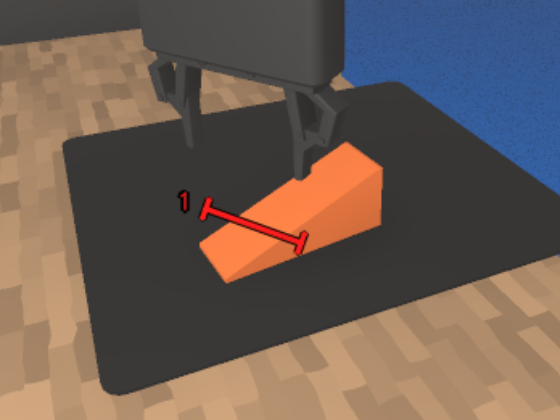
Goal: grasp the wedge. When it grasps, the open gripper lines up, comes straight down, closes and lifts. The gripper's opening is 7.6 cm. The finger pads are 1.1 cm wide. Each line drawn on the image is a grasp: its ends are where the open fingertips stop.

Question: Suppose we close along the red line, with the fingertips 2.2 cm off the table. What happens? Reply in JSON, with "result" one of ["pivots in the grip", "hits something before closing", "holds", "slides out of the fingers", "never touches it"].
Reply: {"result": "never touches it"}
